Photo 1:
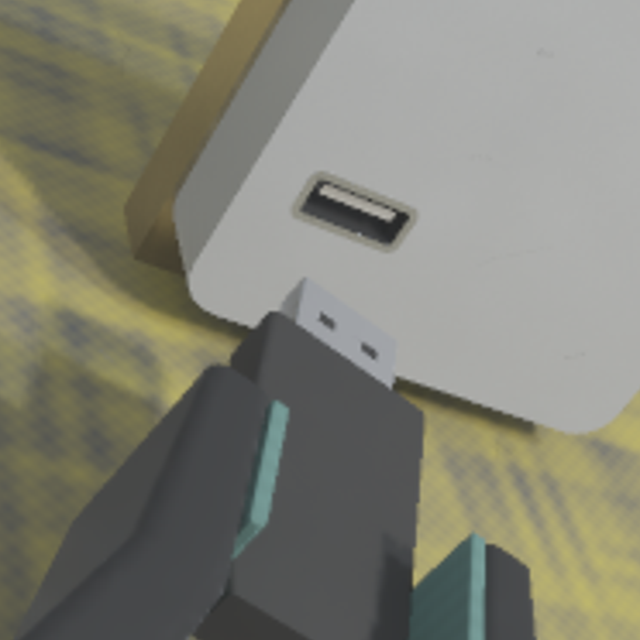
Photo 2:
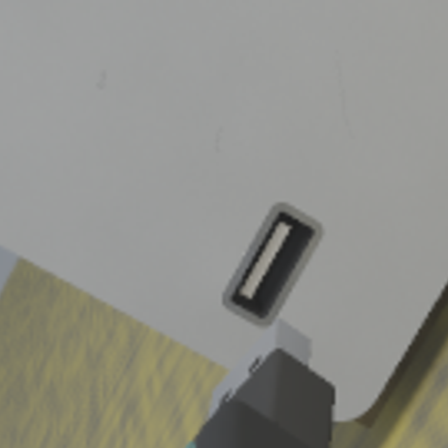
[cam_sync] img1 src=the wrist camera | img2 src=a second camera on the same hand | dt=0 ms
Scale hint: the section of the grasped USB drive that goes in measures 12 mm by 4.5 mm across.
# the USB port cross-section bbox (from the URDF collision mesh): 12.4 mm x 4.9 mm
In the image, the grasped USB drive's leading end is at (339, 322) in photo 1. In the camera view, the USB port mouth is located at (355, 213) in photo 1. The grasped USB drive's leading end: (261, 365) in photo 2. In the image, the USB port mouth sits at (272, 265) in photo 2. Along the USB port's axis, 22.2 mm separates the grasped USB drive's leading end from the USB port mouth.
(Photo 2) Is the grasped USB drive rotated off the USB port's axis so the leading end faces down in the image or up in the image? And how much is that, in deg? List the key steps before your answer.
Leading end at (261, 365)
10 mm back along its center line: (253, 415)
If it were straight, that would be at (269, 391)
The difference has a component of 25.1 px down in the image
At about 9.5 px/mm, that's 25.1 / 9.5 = 2.6 mm
Its back end leans asin(2.6 / 10) = 15° that way, so its leading end points up in the image
Final answer: up, 15 degrees
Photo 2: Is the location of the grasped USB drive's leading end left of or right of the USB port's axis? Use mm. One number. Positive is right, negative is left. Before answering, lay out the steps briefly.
Leading end at (261, 365), USB port at (272, 265)
Gap along the axis ≈ 22.2 mm
Pushed straight in, it lands at (248, 317)
Its miss has a component of 26.6 px left
Scale that way ≈ 8.42 px/mm
Offset = 26.6 / 8.42 = 3.2 mm
Final answer: -3.2
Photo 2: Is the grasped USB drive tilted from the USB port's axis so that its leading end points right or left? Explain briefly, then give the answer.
Leading end at (261, 365)
10 mm back along its center line: (253, 415)
If it were straight, that would be at (269, 391)
The difference has a component of 16.2 px left
At about 9.85 px/mm, that's 16.2 / 9.85 = 1.6 mm
Its back end leans asin(1.6 / 10) = 9° that way, so its leading end points right
Final answer: right
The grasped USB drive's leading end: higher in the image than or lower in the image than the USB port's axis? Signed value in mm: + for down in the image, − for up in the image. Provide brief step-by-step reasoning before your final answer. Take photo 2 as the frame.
Leading end at (261, 365), USB port at (272, 265)
Gap along the axis ≈ 22.2 mm
Pushed straight in, it lands at (248, 317)
Its miss has a component of 50.7 px down in the image
Scale that way ≈ 8.37 px/mm
Offset = 50.7 / 8.37 = 6.1 mm
Final answer: 6.1
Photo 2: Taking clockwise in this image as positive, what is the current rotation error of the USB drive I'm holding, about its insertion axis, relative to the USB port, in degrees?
+7°
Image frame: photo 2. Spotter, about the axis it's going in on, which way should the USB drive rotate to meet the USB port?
Counterclockwise
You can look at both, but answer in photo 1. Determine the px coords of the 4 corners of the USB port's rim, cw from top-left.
(319, 177), (411, 215), (389, 246), (298, 211)
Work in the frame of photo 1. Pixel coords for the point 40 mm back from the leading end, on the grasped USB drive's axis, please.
(300, 563)
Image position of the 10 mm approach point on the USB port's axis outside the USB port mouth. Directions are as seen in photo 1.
(373, 267)
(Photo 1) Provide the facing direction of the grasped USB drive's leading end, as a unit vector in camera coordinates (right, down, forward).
[0.00, -0.63, 0.77]
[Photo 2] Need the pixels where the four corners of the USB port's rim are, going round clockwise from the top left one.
(280, 209), (316, 230), (264, 320), (228, 300)
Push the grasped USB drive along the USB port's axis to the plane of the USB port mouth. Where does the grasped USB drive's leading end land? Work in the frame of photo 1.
(301, 196)
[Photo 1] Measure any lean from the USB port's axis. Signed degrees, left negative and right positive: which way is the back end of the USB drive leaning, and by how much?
-13°
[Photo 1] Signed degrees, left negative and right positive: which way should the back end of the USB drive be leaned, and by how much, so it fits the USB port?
+13°
